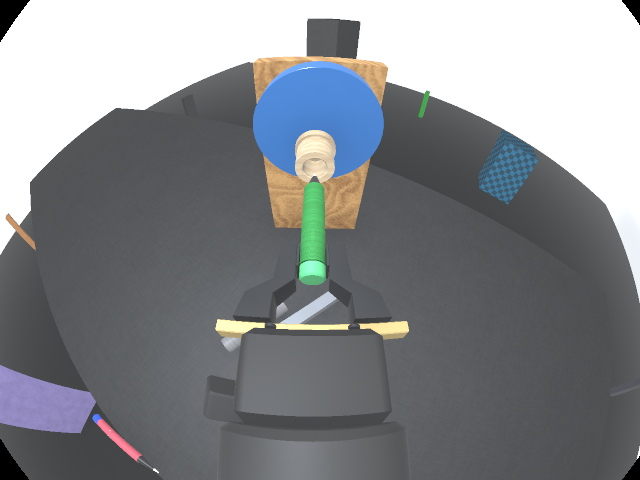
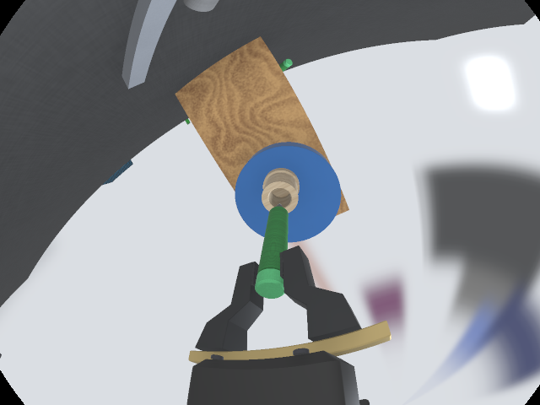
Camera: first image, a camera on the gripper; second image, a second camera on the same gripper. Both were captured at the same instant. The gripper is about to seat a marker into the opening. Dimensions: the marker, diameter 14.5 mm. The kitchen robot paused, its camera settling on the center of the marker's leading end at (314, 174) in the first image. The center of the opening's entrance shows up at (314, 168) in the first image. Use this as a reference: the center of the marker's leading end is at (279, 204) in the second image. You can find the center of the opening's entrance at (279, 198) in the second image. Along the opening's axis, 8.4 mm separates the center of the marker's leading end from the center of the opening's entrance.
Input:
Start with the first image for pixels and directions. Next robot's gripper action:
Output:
It's lined up and straight, so guide it straight in.

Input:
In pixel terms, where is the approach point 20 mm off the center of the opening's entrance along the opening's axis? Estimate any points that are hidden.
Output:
(314, 185)

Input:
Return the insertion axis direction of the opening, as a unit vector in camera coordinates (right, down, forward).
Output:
[-0.02, -0.82, 0.58]

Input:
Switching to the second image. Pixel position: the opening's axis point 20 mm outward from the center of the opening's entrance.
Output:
(278, 210)

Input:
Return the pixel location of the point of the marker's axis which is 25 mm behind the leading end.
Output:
(278, 220)

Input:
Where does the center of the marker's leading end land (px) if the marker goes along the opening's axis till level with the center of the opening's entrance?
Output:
(280, 199)

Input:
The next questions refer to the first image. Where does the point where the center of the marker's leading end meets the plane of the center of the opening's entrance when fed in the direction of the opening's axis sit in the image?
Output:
(314, 167)

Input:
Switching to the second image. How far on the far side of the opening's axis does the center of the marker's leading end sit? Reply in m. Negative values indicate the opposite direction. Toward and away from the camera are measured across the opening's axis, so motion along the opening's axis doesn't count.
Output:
0.001
